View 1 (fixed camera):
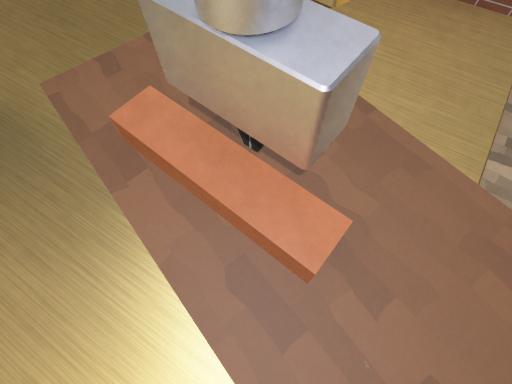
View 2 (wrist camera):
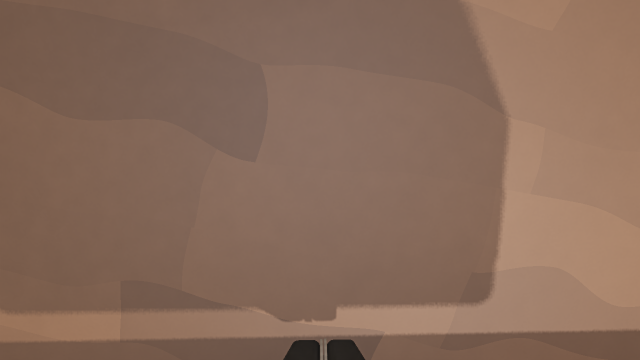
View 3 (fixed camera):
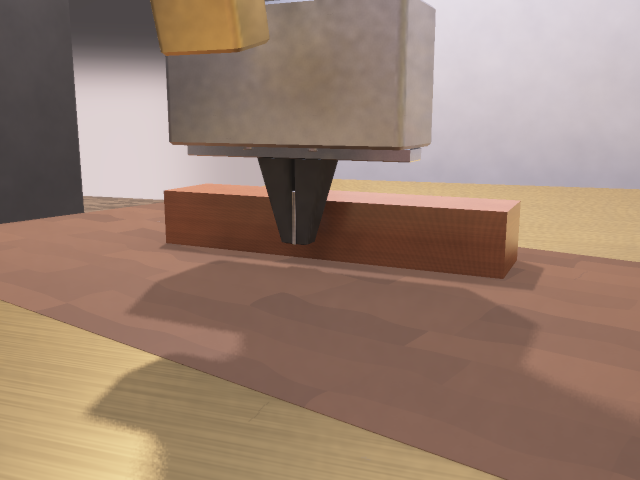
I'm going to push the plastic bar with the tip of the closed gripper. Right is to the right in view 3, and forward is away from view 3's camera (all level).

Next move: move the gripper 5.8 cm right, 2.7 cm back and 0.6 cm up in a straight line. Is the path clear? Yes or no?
Yes
